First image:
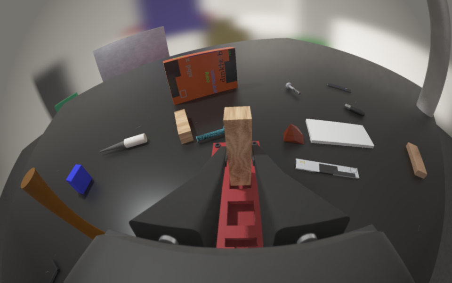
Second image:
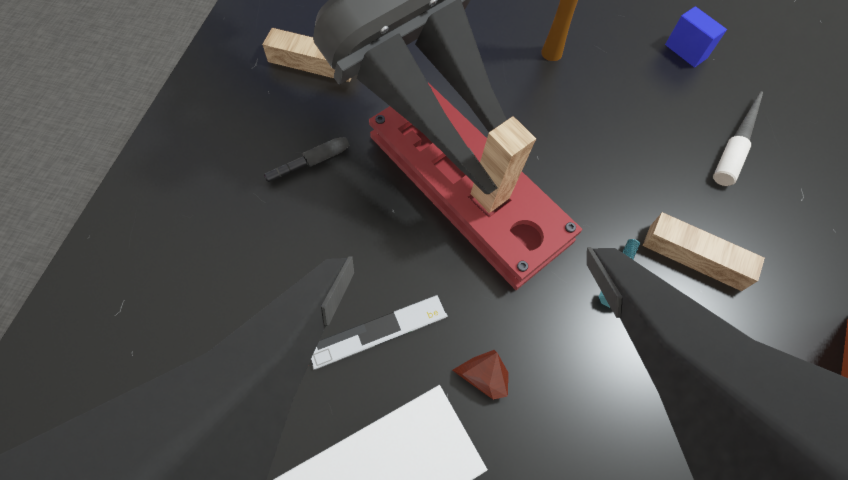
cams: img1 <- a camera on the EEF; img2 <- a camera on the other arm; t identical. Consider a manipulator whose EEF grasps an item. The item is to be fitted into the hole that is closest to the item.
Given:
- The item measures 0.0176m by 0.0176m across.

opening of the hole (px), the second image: (489, 198)
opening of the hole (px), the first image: (240, 179)
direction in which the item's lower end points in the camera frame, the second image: [-0.06, 0.40, 0.92]
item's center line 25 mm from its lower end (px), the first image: (239, 158)
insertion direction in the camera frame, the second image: [-0.03, 0.43, 0.90]
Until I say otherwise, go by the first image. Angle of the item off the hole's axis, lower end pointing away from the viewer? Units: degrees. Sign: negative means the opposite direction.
-3
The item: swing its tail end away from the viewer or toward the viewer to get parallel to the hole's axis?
toward
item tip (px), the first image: (240, 177)
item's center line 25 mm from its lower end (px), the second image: (497, 175)
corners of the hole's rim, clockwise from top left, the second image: (468, 196), (490, 180), (511, 200), (488, 217)
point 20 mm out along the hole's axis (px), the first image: (239, 165)
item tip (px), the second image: (490, 195)
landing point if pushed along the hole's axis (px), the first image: (240, 179)
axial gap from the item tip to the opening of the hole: 3.3 mm
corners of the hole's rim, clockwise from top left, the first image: (230, 171), (250, 171), (251, 188), (229, 188)
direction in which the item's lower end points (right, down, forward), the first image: [0.09, 0.78, 0.61]
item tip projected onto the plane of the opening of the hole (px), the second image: (489, 198)
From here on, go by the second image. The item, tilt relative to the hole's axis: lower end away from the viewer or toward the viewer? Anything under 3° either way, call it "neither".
neither
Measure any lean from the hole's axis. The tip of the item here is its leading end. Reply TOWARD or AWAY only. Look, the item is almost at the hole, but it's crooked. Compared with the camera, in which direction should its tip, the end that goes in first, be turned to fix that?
TOWARD
